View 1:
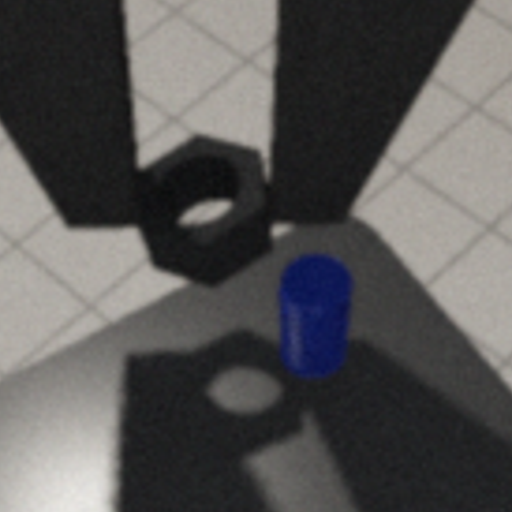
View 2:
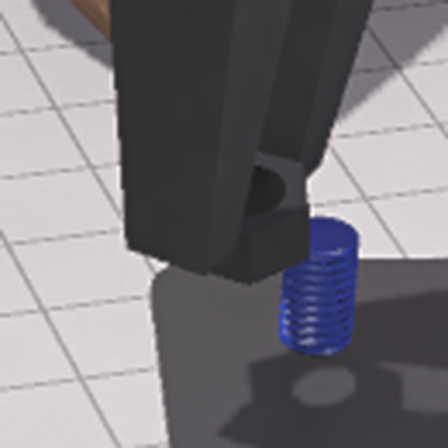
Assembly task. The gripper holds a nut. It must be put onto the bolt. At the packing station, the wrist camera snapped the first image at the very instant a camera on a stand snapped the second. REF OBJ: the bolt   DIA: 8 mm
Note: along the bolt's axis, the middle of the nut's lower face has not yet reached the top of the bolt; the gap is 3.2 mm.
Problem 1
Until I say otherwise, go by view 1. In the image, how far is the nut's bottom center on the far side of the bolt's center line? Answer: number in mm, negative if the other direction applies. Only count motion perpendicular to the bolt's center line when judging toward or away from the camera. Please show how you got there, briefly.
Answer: View 1: bottom at (212, 234), bolt at (316, 280)
View 2: bottom at (245, 242), bolt at (322, 233)
Let g be the gap along the axis, d the offset away from view 1's camera, and s the offset to the right in view 1
s ≈ -10.8 mm
In view 1 it looks 4.4 mm out along the axis: 0.62 g + 0.78 d + 0.05 s = 4.4
In view 2 it looks -7.9 mm across the axis (right is positive): -0.92 d + 0.4 s = -7.9
Solving: g = 3.1 mm, d = 3.9 mm
Answer: 3.9
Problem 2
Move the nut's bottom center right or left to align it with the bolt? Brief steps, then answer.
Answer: Bottom at (212, 234), bolt at (316, 280)
Gap along the axis ≈ 3.2 mm
Pushed straight on, it lands at (214, 254)
Its miss has a component of 101.3 px left
Scale that way ≈ 9.35 px/mm
Offset = 101.3 / 9.35 = 10.8 mm
Answer: right
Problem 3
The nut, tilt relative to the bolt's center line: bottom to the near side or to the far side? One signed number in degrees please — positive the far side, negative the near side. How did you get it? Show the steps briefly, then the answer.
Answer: Bottom at (212, 234)
10 mm back along its center line: (191, 164)
If it were straight, that would be at (207, 164)
The difference has a component of 1.0 px to the far side
At about 7.96 px/mm, that's 1.0 / 7.96 = 0.1 mm
Its tail end leans asin(0.1 / 10) = 1° that way, so its bottom points to the near side
Answer: -1
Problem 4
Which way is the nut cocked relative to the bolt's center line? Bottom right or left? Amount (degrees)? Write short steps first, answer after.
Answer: Bottom at (212, 234)
10 mm back along its center line: (191, 164)
If it were straight, that would be at (207, 164)
The difference has a component of 15.6 px left
At about 10.26 px/mm, that's 15.6 / 10.26 = 1.5 mm
Its tail end leans asin(1.5 / 10) = 9° that way, so its bottom points right
Answer: 9° right
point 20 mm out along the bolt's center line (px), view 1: (322, 137)
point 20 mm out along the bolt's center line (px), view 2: (336, 64)
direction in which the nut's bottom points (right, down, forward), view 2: [0.06, 0.74, 0.67]
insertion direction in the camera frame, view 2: [-0.03, 0.82, 0.57]
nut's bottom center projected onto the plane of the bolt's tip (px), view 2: (243, 269)
